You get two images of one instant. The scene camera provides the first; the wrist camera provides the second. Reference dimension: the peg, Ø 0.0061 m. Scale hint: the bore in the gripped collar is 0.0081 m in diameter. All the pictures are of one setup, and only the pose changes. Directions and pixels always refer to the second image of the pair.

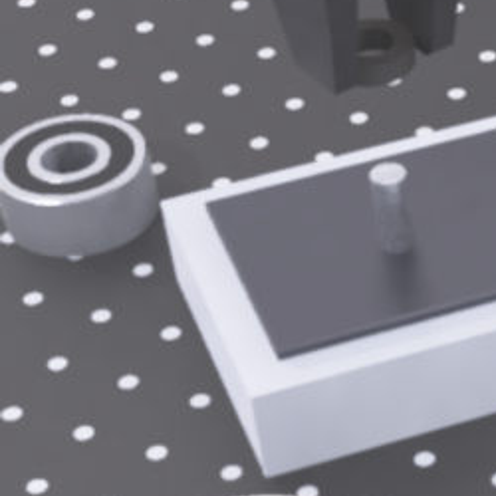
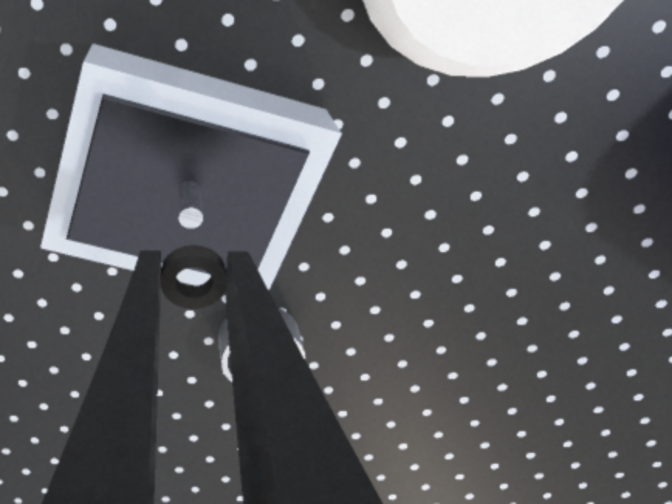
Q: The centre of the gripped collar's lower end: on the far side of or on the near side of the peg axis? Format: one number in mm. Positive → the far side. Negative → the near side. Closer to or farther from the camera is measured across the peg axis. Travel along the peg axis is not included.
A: 0
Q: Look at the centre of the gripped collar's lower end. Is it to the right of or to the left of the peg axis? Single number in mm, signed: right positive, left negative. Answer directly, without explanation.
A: 0
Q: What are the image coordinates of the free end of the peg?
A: [190, 218]

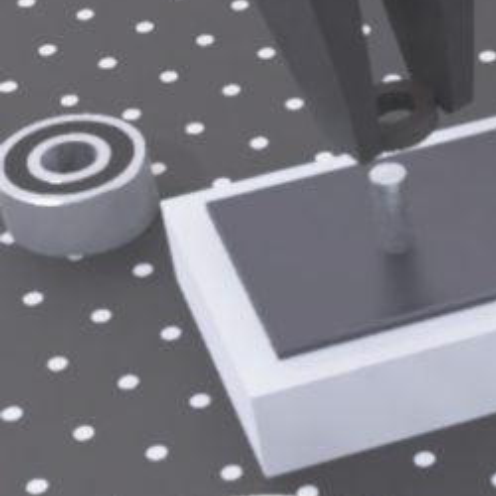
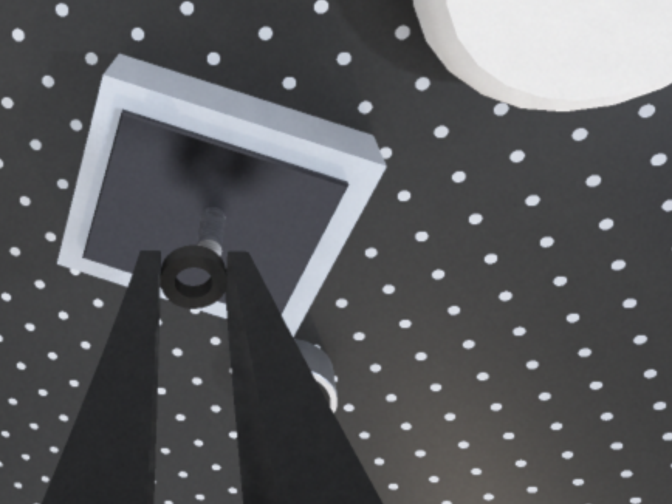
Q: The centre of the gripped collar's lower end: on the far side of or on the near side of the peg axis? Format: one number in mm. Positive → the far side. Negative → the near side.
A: 0
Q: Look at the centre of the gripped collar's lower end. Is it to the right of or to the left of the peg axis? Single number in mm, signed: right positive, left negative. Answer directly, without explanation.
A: -3
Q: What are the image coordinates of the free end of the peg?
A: [208, 250]
